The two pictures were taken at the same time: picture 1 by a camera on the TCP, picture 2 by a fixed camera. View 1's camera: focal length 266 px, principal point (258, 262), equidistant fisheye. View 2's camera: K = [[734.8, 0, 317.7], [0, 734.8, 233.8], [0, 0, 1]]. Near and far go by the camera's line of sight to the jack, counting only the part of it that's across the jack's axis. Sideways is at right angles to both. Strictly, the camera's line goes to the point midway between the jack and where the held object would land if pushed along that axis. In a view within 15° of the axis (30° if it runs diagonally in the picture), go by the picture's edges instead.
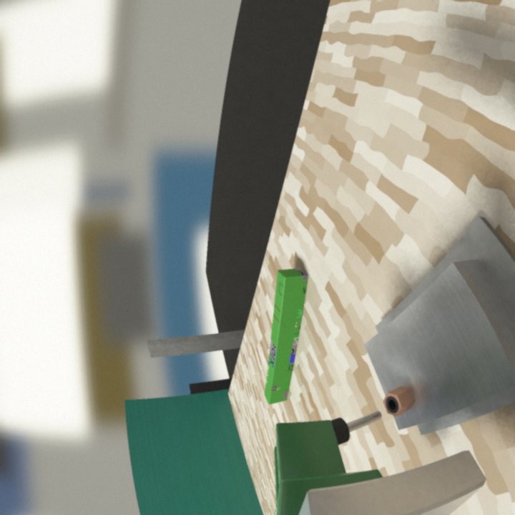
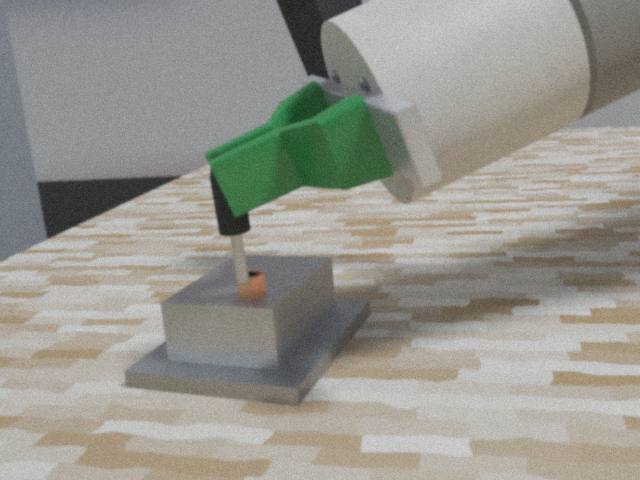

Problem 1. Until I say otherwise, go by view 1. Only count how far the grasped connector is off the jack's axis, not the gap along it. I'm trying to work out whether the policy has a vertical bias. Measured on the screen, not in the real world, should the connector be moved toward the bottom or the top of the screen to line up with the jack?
Top

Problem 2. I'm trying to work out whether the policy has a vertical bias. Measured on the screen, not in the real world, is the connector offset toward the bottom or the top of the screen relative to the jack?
Bottom

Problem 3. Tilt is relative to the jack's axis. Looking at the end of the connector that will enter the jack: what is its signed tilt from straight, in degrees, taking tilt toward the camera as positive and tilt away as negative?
4°

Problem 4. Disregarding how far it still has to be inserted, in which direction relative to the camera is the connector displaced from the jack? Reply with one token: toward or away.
away

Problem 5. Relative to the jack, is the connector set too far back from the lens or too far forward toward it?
Too far back from the lens, 9.3 mm.

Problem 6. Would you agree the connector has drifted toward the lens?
No
